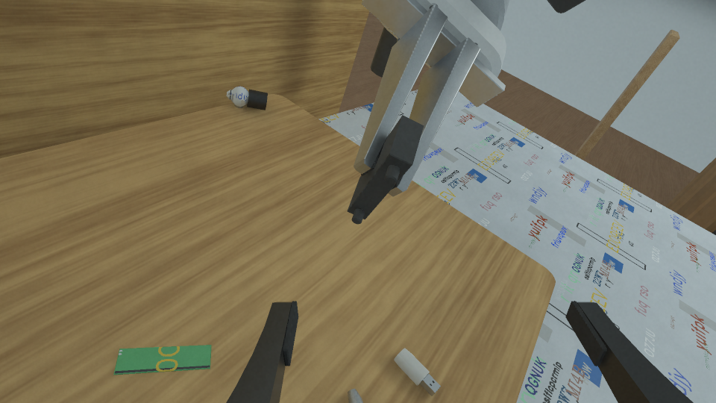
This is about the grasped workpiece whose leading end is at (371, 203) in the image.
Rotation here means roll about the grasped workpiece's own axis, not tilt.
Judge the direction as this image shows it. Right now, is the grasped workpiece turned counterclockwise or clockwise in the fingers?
counterclockwise

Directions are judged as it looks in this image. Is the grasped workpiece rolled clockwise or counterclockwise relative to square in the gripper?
counterclockwise

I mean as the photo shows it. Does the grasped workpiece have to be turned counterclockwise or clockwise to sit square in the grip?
clockwise

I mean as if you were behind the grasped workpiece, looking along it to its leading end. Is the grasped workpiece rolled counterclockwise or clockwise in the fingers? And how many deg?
clockwise, 14°

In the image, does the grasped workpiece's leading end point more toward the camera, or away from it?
toward
